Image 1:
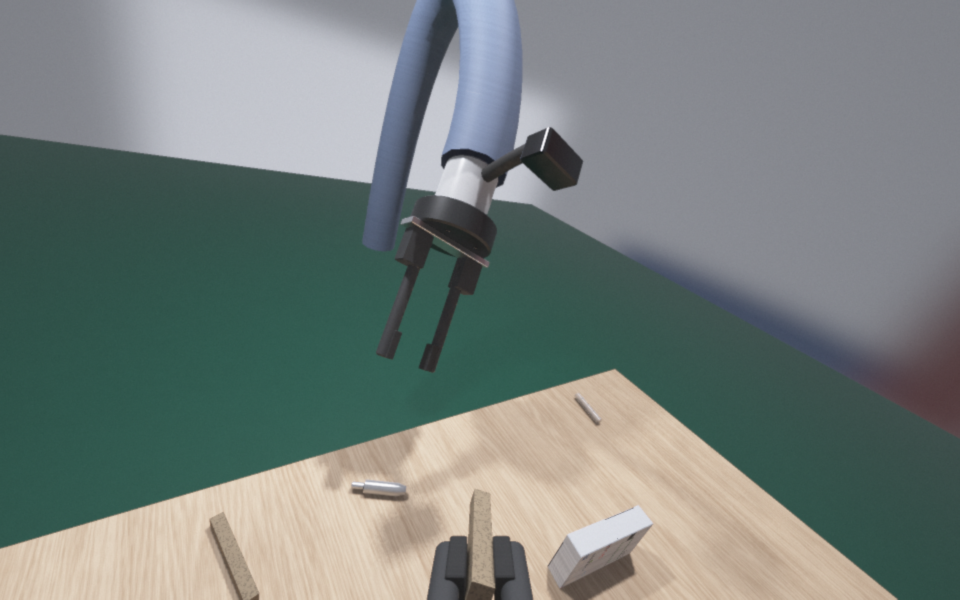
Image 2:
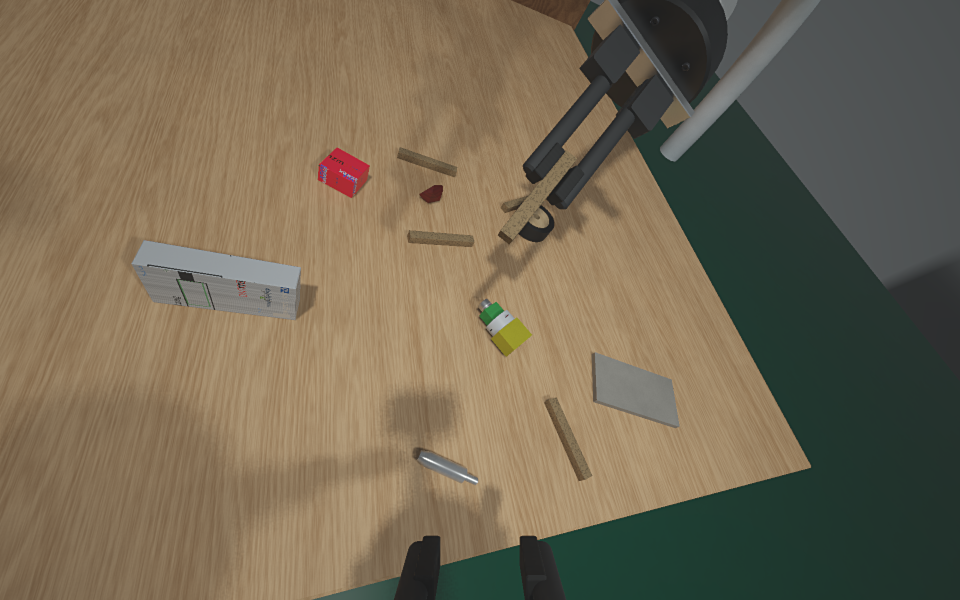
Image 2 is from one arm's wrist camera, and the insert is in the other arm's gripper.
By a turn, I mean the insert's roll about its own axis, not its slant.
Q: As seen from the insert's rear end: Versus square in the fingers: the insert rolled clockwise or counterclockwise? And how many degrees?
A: clockwise, 18°
